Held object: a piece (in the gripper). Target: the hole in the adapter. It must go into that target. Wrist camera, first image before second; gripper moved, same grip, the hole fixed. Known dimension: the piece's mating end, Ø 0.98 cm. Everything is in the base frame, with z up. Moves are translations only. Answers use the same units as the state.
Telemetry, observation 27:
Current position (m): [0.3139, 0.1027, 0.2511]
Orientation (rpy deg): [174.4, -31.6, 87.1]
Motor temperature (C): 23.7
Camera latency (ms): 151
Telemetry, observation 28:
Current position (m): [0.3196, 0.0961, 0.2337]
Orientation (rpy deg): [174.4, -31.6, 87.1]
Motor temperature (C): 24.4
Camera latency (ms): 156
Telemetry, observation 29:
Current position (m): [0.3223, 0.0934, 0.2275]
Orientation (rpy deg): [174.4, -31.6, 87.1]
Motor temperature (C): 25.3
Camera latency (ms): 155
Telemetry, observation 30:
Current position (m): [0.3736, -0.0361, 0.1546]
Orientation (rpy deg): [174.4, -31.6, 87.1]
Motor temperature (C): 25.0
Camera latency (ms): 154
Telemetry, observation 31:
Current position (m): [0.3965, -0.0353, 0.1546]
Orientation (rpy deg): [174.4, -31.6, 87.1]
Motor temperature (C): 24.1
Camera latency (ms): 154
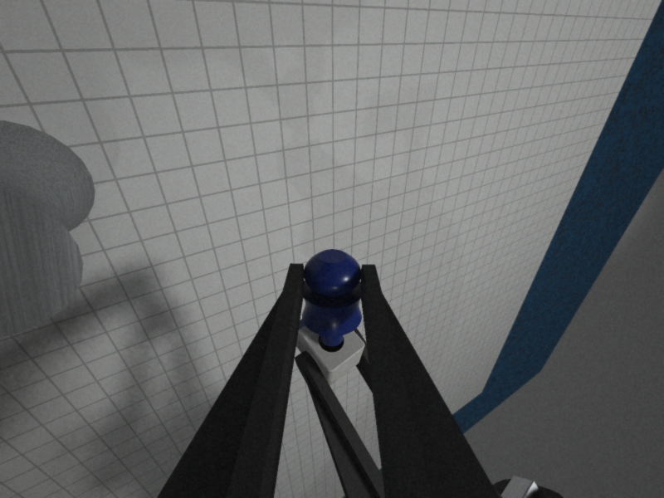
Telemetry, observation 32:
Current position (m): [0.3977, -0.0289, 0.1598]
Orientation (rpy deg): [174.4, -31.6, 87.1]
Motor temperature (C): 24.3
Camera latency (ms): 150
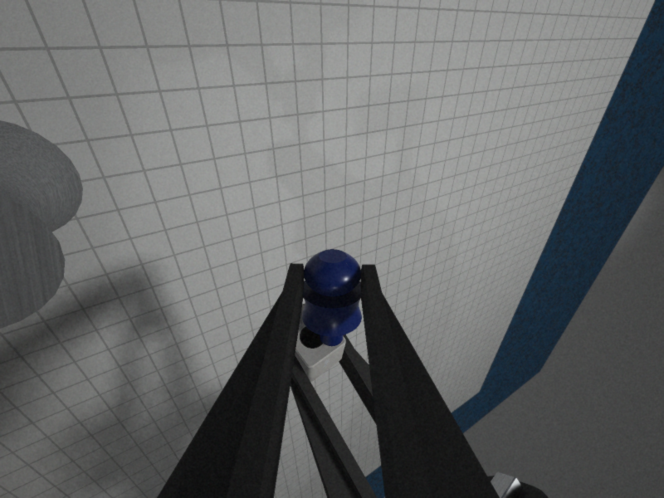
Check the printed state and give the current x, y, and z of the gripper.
[0.3977, -0.0289, 0.1598]
